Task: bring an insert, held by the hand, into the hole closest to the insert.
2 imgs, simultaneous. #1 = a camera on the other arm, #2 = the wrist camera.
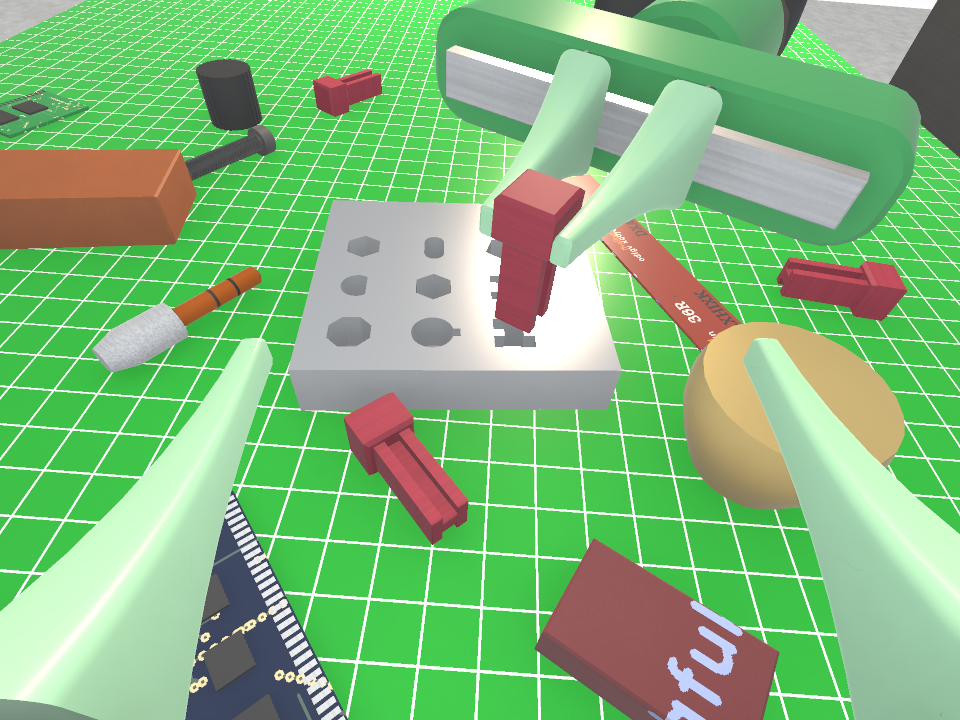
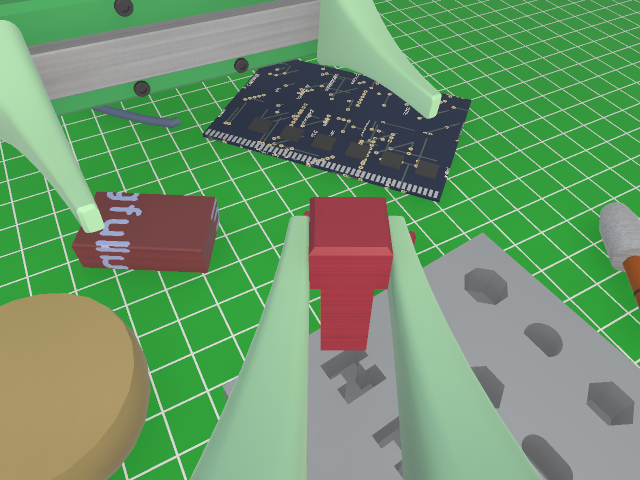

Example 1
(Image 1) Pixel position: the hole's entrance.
[514, 332]

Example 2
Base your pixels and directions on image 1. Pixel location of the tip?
[521, 314]

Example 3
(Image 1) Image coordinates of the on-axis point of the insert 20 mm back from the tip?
[531, 253]

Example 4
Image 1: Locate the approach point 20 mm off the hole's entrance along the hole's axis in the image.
[522, 276]

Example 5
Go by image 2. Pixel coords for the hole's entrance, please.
[353, 372]

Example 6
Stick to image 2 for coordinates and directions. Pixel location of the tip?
[342, 331]

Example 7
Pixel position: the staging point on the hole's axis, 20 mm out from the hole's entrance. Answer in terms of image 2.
[360, 330]

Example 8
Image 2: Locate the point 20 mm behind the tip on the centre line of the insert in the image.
[345, 278]

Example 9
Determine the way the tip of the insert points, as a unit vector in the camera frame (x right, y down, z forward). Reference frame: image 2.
[0.00, 0.67, 0.74]

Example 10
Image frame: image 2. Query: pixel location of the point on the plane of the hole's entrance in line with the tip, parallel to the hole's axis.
[339, 355]

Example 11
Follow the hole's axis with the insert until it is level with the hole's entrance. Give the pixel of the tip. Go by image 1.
[516, 346]

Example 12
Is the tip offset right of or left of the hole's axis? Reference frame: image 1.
Right

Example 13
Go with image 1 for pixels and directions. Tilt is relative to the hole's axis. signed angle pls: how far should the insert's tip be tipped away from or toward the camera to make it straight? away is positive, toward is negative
-2.6°

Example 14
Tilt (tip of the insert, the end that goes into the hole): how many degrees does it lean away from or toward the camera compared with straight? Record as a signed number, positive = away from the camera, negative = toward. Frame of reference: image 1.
2.6°

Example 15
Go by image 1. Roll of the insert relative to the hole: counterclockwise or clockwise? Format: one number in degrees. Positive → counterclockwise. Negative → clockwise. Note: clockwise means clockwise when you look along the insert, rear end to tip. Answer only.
-34.3

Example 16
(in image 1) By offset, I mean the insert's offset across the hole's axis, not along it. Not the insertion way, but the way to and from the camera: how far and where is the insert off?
5 mm too close to the camera

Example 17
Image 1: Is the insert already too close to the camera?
Yes

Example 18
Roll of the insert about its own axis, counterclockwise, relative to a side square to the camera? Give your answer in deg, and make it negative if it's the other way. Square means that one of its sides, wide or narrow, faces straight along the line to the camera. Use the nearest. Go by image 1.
-22.5
